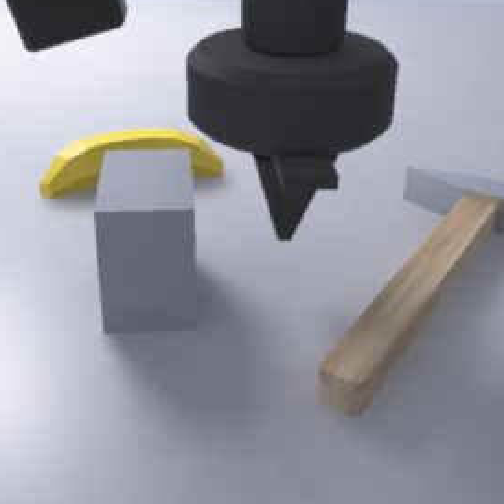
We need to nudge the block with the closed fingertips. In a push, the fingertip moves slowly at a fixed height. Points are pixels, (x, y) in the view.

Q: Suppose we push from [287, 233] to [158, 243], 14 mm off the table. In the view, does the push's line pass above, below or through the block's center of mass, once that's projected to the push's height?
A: Above it

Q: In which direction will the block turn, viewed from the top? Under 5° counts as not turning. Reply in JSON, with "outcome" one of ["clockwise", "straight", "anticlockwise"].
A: {"outcome": "anticlockwise"}
